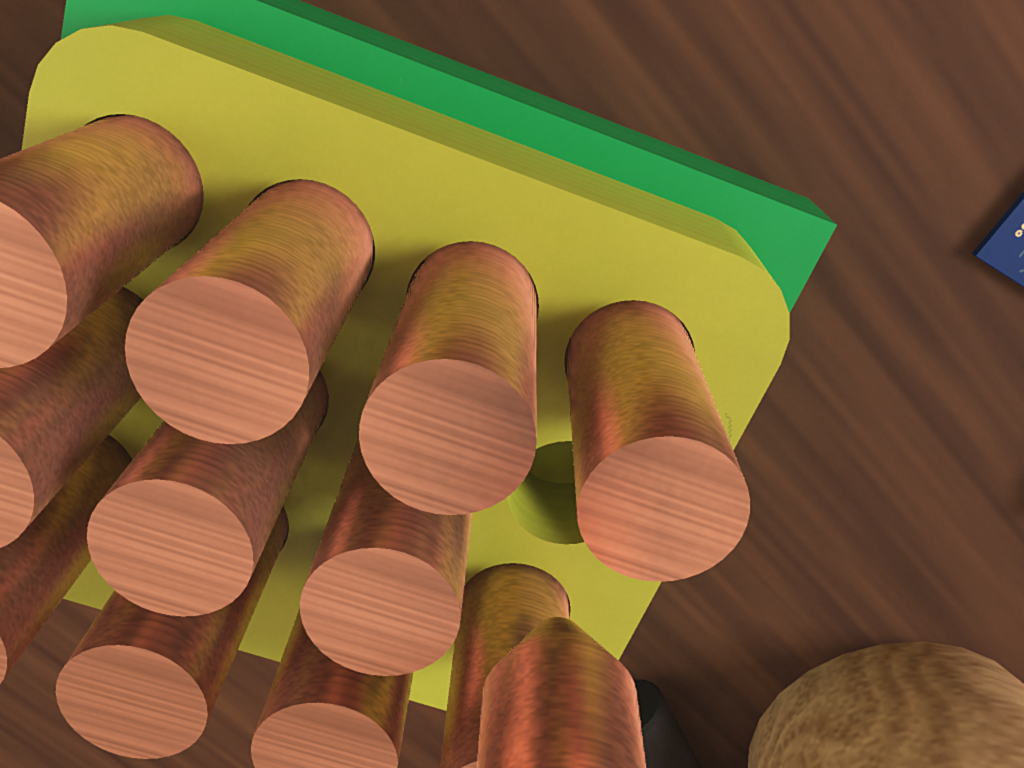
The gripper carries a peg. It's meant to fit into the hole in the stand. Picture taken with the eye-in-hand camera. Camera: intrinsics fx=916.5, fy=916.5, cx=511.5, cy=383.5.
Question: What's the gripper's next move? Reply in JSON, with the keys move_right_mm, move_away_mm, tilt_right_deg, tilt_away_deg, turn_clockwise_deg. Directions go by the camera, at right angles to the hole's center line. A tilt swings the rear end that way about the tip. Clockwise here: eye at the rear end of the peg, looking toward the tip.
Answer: {"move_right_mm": 2.2, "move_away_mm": -3.1, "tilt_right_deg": 0, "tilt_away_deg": -1, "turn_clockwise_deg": 0}
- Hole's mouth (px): (567,494)
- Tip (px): (557,636)
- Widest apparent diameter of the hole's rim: 121 px
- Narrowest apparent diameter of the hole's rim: 103 px
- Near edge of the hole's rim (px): (565,441)
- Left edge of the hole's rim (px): (507,496)
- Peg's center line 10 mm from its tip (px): (559,696)
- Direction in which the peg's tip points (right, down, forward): [0.03, -0.44, 0.90]
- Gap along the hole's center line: 27.6 mm
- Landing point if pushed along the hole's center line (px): (553,512)
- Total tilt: 1°
